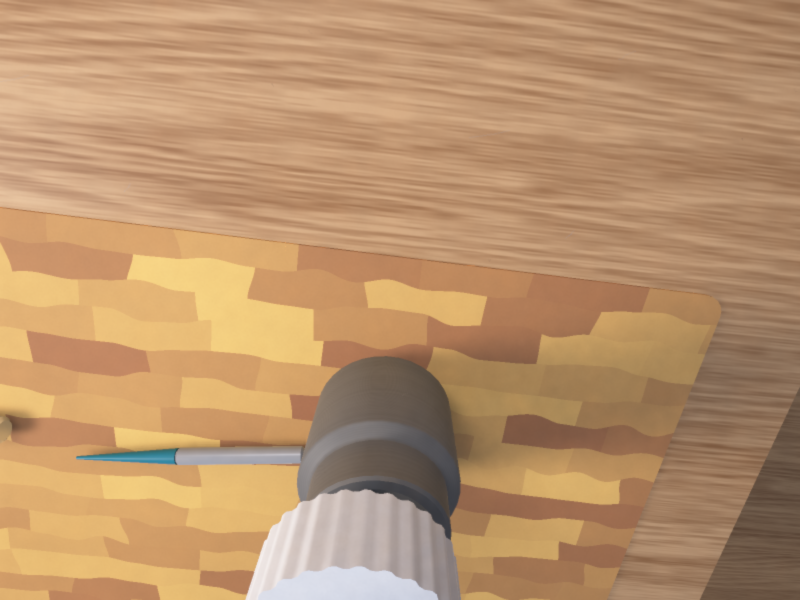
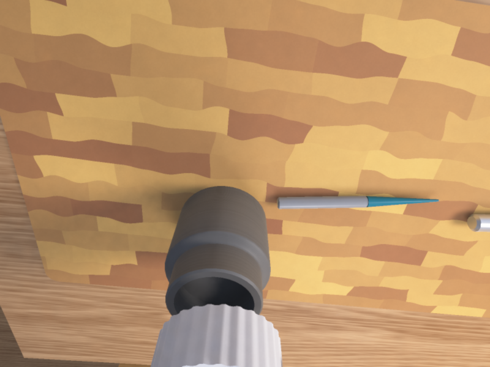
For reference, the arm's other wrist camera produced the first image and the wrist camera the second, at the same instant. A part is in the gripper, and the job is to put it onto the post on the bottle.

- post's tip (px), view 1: (375, 538)
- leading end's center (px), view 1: (359, 567)
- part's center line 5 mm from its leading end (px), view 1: (357, 583)
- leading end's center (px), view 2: (219, 342)
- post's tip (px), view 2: (214, 305)
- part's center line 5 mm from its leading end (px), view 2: (218, 354)
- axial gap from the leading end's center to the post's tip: 14.9 mm
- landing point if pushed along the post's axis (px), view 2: (222, 313)
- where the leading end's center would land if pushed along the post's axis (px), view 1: (363, 524)

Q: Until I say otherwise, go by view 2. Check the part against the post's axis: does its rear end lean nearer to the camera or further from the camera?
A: further

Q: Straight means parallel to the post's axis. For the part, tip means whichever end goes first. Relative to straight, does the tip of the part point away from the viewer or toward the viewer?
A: toward

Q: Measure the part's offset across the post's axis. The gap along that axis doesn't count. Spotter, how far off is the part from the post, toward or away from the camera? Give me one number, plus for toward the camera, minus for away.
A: -5.3 mm

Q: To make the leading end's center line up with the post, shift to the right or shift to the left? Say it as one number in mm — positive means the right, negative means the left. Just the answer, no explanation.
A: -4.1

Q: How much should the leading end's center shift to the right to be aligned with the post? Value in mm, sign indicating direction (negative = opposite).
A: -4.1
